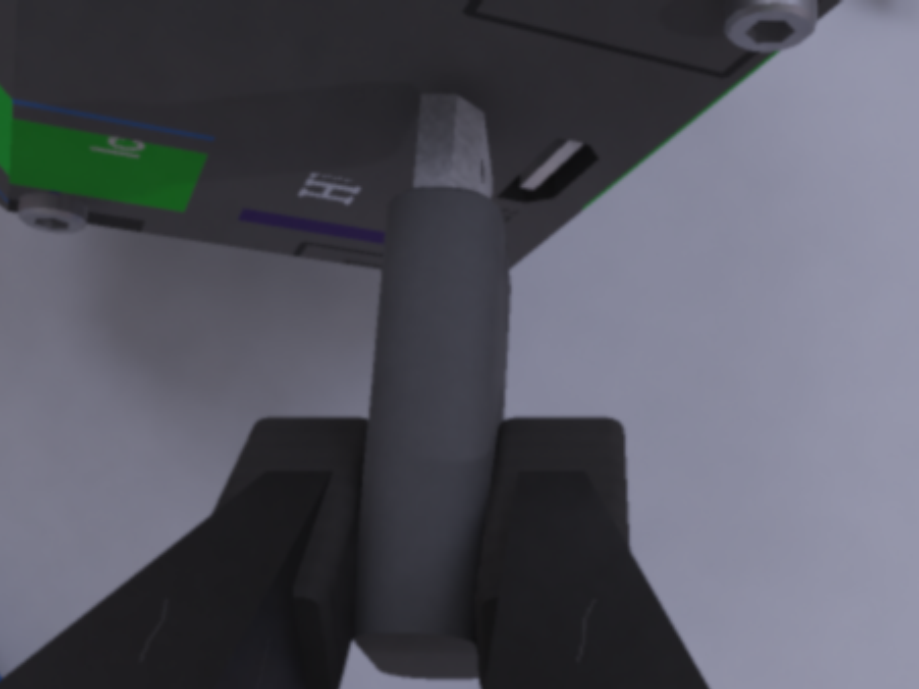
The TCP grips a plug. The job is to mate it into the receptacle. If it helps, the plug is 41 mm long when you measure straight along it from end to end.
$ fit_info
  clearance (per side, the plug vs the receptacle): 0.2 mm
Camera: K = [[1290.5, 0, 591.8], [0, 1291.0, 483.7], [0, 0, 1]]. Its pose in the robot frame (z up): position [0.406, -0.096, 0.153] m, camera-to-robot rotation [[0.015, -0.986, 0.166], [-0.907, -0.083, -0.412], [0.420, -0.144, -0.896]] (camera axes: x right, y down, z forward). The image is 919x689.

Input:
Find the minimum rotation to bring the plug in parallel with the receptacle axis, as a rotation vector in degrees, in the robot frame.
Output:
[0, -8, 4]
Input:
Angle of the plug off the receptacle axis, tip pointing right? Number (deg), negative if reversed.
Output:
1
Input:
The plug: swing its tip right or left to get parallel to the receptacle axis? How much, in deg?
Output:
Left, 1°
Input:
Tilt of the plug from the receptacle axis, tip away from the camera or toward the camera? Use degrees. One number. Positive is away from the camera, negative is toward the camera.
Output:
9
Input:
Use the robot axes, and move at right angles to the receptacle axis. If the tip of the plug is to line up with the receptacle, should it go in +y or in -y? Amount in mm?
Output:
-y, 11.0 mm
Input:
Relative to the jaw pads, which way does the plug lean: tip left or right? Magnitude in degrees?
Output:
Right, 2°
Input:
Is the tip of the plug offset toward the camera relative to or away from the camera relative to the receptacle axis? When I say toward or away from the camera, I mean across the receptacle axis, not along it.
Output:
Toward
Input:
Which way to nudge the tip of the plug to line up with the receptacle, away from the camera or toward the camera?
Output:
Away
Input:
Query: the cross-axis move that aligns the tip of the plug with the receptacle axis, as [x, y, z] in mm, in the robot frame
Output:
[0.0, -11.0, -7.5]
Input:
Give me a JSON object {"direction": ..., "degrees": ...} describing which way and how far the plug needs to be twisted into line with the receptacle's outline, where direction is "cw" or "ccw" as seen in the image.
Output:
{"direction": "cw", "degrees": 25}
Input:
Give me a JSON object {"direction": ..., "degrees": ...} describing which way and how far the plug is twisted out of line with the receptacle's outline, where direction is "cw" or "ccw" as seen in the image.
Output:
{"direction": "ccw", "degrees": 25}
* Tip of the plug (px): (460, 144)
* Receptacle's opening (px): (550, 174)
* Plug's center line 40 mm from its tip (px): (425, 637)
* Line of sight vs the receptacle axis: 67°
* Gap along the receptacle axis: 2.5 mm
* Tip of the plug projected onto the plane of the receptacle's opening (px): (461, 116)
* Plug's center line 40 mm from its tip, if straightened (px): (443, 648)
